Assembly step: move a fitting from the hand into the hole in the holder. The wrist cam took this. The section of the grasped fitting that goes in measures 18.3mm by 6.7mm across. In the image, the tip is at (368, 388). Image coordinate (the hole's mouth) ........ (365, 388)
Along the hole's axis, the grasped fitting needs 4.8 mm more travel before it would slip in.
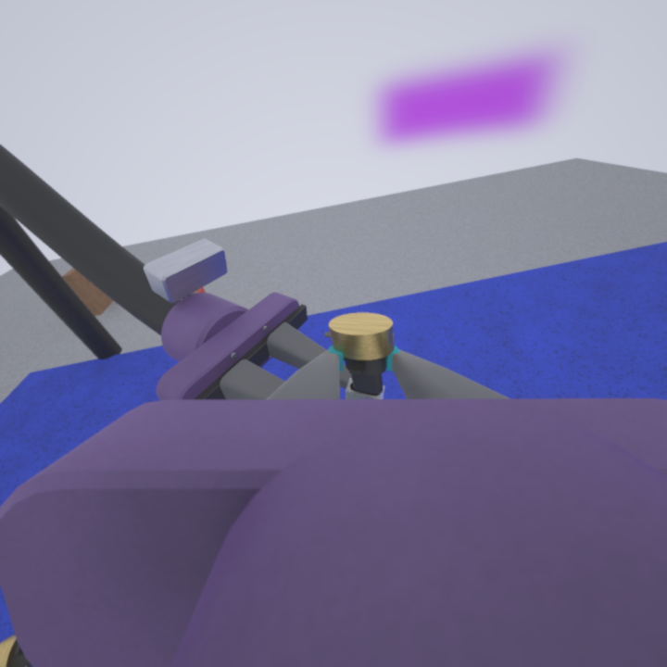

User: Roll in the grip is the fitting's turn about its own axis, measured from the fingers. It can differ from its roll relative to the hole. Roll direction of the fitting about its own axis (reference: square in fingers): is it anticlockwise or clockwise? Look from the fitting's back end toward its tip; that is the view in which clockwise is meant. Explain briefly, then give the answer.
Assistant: Across its tip, its midline runs from (354, 386) to (382, 391)
Square in the fingers, that would run from (353, 390) to (382, 387)
So it's rolled about 25° clockwise
So: Clockwise
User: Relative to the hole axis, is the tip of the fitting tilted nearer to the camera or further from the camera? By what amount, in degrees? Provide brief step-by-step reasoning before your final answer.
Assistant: If it were straight, the fitting would be seen about 37° from end-on
It's seen about 50° from end-on
Its back end leans 50 - 37 = 13° further from the camera, so its tip points nearer to the camera
So: Nearer, 13°
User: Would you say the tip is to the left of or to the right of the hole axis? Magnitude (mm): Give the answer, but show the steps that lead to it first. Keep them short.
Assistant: Tip at (368, 388), hole at (365, 388)
Gap along the axis ≈ 4.8 mm
Pushed straight in, it lands at (367, 393)
Its miss has a component of 2.8 px to the right
Scale that way ≈ 1.66 px/mm
Offset = 2.8 / 1.66 = 1.7 mm
So: Right, 1.7 mm
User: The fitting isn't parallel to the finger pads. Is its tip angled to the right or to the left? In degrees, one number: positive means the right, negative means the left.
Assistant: 8
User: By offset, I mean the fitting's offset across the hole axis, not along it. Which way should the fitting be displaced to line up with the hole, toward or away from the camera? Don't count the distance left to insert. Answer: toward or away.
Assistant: away
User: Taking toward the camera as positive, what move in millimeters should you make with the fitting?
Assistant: -3.7 mm
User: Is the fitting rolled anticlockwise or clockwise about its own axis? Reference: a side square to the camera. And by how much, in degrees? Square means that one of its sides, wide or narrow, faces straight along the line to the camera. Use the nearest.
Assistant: Clockwise, 24°
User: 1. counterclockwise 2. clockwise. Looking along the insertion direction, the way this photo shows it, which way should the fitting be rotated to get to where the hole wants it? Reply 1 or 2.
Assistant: 1
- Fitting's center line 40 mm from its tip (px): (360, 330)
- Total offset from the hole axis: 4.1 mm
